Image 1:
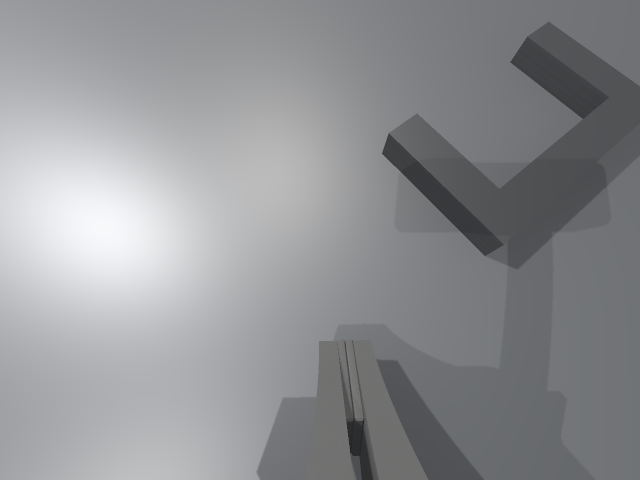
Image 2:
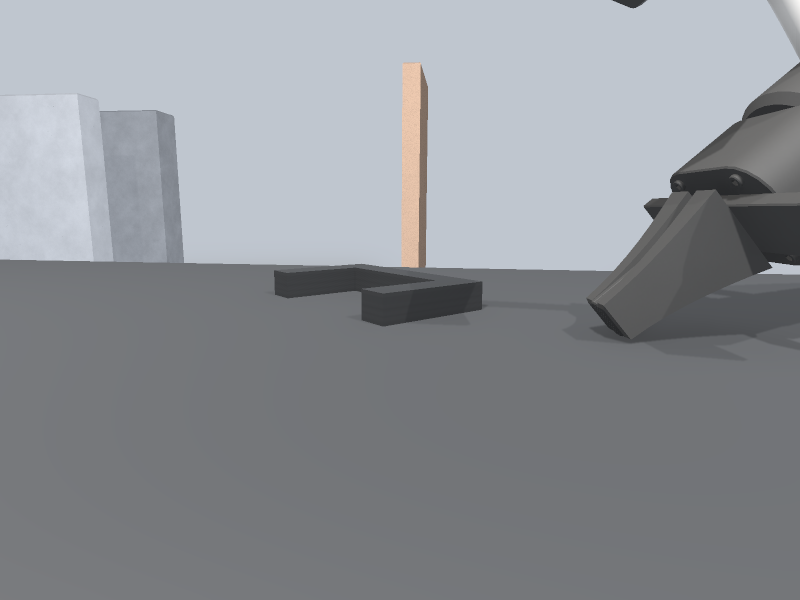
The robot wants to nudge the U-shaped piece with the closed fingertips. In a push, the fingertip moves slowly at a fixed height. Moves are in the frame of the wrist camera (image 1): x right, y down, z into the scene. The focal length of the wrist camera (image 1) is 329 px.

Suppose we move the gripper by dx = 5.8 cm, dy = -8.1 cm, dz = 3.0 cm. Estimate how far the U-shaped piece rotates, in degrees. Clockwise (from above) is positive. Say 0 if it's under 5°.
13
